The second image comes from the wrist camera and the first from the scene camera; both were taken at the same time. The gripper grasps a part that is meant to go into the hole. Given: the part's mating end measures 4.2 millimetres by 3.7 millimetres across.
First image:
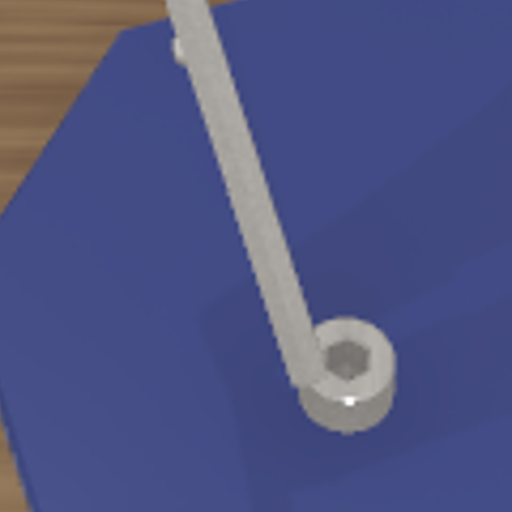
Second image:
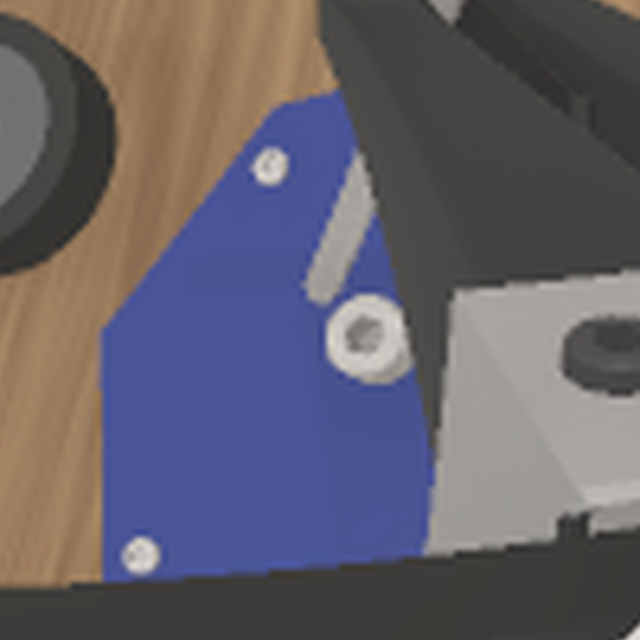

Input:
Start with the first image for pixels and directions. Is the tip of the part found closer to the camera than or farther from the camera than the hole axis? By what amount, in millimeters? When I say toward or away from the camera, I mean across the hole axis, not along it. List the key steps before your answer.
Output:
The first image: tip at [309, 376], hole at [346, 357]
The second image: tip at [321, 289], hole at [363, 334]
Let g be the gap along the axis, d the offset away from the first image's camera, and s the offset to the right in the first image
s ≈ -3.7 mm
In the first image it looks -2.1 mm out along the axis: 0.53 g + 0.85 d + 0.01 s = -2.1
In the second image it looks 6.9 mm out along the axis: 0.4 g - 0.87 d - 0.29 s = 6.9
Solving: g = 3.9 mm, d = -4.9 mm
Answer: 4.9 mm closer
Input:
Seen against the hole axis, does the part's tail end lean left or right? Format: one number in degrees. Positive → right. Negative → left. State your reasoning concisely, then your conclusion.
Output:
Tip at [309, 376]
30 mm back along its center line: [222, 110]
If it were straight, that would be at [312, 201]
The difference has a component of 95.9 px left
At about 10.6 px/mm, that's 95.9 / 10.6 = 9.0 mm
Its tail end leans asin(9.0 / 30) = 17° that way, so its tip points right
Answer: -17
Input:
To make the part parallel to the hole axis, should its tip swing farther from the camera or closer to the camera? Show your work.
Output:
Tip at [309, 376]
30 mm back along its center line: [222, 110]
If it were straight, that would be at [312, 201]
The difference has a component of 115.4 px farther from the camera
At about 8.79 px/mm, that's 115.4 / 8.79 = 13.1 mm
Its tail end leans asin(13.1 / 30) = 26° that way, so its tip points closer to the camera
Answer: Farther
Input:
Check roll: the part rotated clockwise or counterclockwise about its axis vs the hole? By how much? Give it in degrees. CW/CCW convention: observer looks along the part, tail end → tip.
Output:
13° counterclockwise
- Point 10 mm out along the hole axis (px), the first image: [348, 302]
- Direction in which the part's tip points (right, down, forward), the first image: [0.30, 0.92, 0.24]
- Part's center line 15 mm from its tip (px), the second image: [345, 232]
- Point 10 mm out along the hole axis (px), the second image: [332, 316]
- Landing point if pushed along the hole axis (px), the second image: [333, 297]
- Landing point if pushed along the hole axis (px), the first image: [308, 398]
